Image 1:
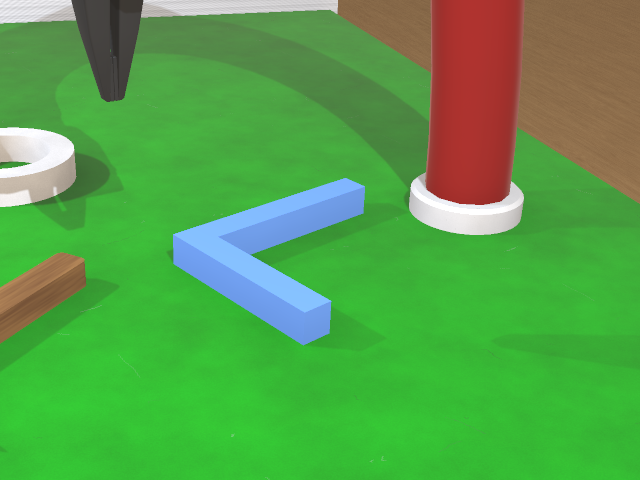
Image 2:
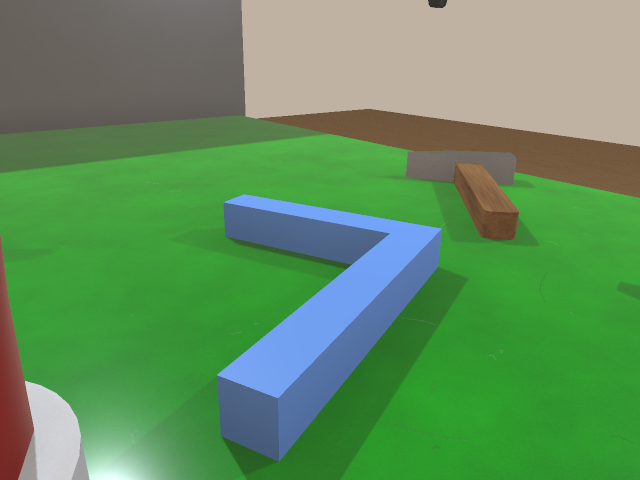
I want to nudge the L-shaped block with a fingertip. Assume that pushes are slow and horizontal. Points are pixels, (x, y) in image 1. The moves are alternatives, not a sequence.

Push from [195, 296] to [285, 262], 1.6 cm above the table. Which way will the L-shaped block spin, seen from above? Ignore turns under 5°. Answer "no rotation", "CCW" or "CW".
CCW

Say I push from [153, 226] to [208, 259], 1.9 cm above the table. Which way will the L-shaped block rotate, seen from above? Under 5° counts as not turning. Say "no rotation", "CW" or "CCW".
CCW

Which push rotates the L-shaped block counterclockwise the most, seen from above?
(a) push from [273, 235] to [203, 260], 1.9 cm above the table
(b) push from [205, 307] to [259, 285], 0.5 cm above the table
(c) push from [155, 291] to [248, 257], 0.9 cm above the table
(b)

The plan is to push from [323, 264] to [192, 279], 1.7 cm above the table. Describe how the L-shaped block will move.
It slides, and turns clockwise by about 25° (seen from above).

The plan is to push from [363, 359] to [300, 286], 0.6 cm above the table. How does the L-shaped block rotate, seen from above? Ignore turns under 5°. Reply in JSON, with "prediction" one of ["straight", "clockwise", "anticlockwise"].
{"prediction": "straight"}

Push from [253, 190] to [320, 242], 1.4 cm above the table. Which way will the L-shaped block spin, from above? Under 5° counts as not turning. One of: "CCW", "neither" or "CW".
CW

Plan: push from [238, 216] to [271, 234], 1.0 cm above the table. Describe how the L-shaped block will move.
It slides, and turns clockwise by about 10° (seen from above).

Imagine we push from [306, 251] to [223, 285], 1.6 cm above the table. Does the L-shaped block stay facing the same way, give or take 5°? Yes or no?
No

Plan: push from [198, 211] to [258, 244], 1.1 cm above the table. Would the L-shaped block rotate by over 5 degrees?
No

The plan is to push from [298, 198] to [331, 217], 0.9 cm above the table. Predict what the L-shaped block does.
It slides, and turns clockwise by about 15° (seen from above).
